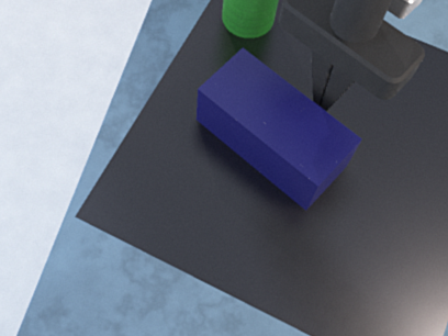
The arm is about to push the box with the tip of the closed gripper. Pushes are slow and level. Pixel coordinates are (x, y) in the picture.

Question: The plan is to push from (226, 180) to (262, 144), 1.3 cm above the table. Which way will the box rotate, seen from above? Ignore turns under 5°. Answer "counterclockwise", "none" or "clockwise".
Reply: none
